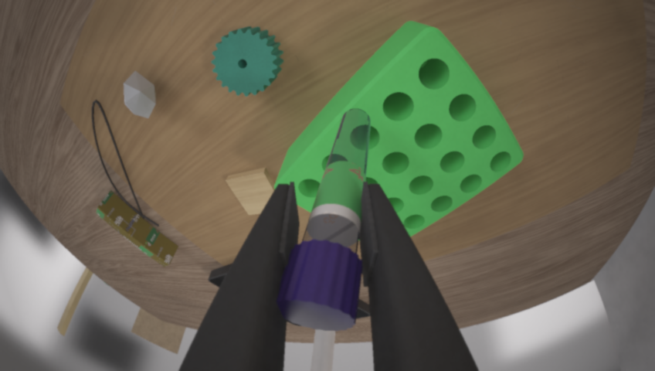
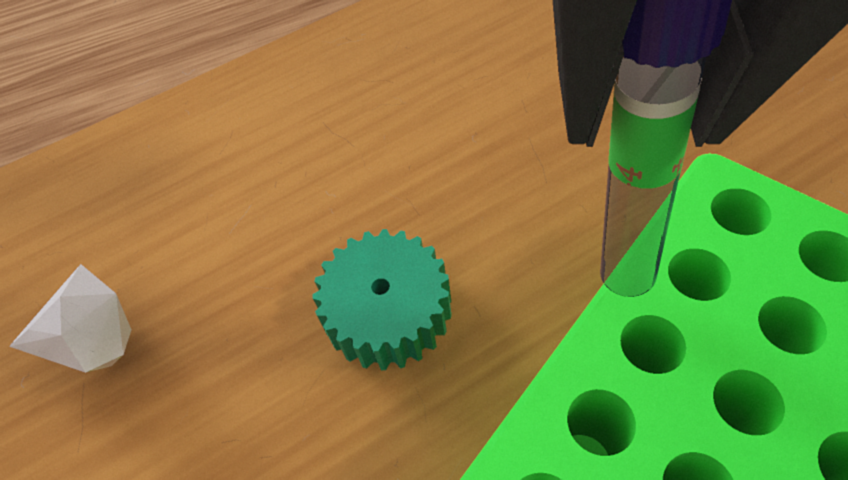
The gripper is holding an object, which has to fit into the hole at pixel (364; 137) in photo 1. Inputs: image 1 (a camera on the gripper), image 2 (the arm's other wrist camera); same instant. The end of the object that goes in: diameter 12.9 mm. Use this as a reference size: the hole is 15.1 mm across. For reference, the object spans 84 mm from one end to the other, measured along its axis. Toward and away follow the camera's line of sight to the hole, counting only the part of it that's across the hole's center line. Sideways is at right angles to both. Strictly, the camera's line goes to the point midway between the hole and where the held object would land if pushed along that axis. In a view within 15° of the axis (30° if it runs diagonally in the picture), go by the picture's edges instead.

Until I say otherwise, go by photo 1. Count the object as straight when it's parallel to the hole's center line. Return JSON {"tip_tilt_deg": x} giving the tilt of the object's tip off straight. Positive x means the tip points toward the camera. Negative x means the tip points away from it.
{"tip_tilt_deg": -2}
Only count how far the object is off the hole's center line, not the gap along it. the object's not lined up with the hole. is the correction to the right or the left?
to the right
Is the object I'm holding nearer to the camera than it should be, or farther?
It's nearer than it should be.
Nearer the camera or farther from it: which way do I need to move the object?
Farther from it.
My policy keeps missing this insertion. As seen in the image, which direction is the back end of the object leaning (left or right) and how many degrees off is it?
Left, 5 degrees
